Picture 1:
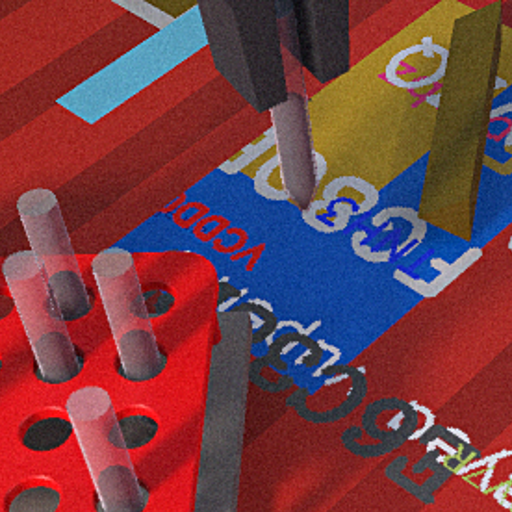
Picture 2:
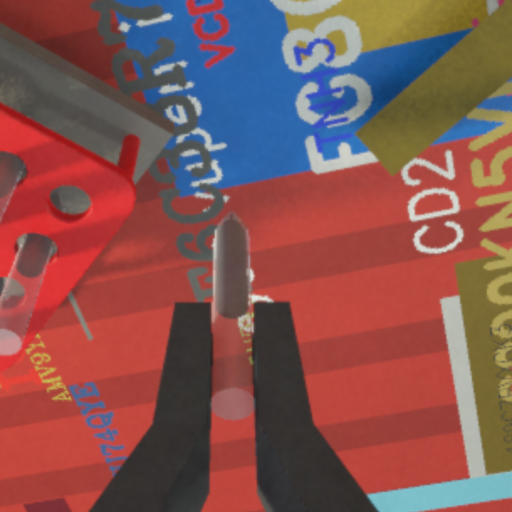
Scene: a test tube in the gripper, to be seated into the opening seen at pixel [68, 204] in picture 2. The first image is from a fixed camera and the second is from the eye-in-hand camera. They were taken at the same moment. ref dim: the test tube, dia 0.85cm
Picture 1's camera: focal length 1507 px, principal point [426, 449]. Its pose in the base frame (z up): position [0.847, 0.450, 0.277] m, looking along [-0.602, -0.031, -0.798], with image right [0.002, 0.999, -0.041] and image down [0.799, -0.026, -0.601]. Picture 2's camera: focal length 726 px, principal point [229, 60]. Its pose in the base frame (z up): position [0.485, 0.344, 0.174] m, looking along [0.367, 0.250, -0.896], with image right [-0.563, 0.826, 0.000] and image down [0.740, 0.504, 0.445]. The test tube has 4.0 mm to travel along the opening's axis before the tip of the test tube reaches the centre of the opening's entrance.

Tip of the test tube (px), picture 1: [304, 209]
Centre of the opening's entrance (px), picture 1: [150, 298]
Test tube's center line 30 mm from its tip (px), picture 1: [289, 110]
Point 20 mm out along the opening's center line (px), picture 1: [133, 237]
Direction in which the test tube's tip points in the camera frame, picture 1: [0.05, 0.62, 0.79]
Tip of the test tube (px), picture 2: [231, 214]
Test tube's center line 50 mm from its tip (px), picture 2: [232, 372]
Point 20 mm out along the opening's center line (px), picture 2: [52, 256]
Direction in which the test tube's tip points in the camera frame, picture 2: [0.00, -0.42, 0.91]
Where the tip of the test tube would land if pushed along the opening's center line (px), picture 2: [231, 205]
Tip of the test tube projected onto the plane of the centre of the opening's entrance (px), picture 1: [306, 221]
